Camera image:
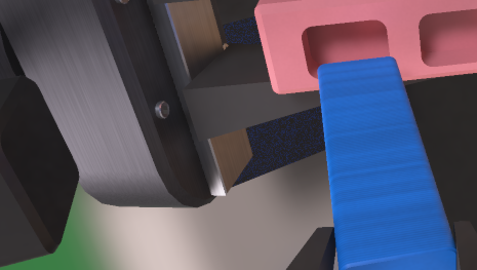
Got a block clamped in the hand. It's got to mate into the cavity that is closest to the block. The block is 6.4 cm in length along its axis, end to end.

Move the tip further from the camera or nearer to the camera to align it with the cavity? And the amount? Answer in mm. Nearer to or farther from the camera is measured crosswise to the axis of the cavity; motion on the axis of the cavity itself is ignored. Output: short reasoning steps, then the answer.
Tip at [358, 80], cavity at [346, 50]
Gap along the axis ≈ 9.4 mm
Pushed straight in, it lands at [359, 65]
Its miss has a component of 14.6 px further from the camera
Scale that way ≈ 3.49 px/mm
Offset = 14.6 / 3.49 = 4.2 mm
Answer: Nearer, 4.2 mm
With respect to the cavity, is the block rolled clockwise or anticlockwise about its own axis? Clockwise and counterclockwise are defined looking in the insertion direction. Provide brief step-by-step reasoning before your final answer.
Across its tip, its midline runs from [321, 85] to [395, 76]
Matched to the cavity, that would run from [321, 86] to [395, 74]
So it's rolled about 3° clockwise
Answer: Clockwise
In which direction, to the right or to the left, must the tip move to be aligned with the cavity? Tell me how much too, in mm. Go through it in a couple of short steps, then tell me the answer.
Tip at [358, 80], cavity at [346, 50]
Gap along the axis ≈ 9.4 mm
Pushed straight in, it lands at [359, 65]
Its miss has a component of 13.0 px to the right
Scale that way ≈ 3.8 px/mm
Offset = 13.0 / 3.8 = 3.4 mm
Answer: Left, 3.4 mm
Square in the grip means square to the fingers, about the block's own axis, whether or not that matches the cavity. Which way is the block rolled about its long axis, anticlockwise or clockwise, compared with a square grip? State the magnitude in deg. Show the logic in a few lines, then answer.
Across its tip, its midline runs from [321, 85] to [395, 76]
Square in the fingers, that would run from [321, 85] to [395, 75]
So it's rolled about 1° clockwise
Answer: Clockwise, 1°
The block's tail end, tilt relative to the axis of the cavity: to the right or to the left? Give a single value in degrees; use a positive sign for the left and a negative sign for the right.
-7
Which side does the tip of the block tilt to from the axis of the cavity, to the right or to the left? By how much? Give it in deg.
Left, 7°
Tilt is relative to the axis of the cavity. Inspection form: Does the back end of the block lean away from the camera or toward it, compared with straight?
The back end leans 6° away from the camera.
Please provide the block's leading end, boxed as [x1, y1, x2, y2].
[318, 56, 396, 104]
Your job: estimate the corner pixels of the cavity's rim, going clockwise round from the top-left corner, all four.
[299, 27], [385, 18], [391, 71], [309, 80]
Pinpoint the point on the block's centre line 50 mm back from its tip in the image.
[388, 222]
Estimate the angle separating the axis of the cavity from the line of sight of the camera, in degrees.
22°
